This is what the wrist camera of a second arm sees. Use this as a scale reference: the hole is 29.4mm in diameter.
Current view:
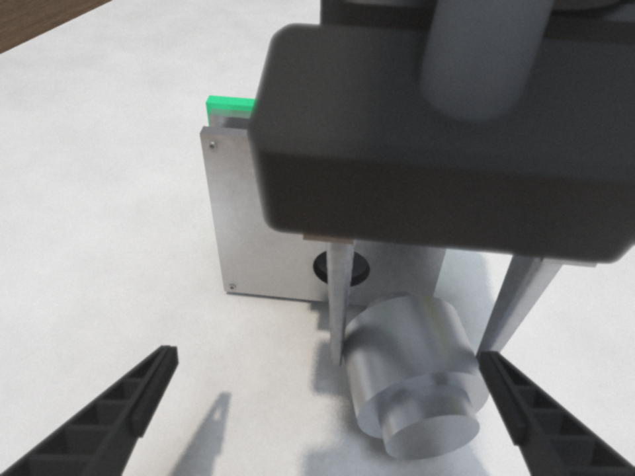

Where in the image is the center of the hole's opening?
(341, 268)
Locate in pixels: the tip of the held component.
(392, 308)
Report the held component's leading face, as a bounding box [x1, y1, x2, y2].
[365, 291, 418, 324]
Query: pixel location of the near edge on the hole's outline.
(341, 249)
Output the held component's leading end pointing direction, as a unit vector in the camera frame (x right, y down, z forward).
[-0.15, -0.69, 0.71]
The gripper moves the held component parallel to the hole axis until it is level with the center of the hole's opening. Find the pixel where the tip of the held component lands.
(392, 272)
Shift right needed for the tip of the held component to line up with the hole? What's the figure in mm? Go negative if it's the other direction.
-27.6
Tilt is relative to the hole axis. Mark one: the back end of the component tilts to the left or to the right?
right
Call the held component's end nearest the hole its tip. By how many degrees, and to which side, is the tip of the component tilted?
15° to the left
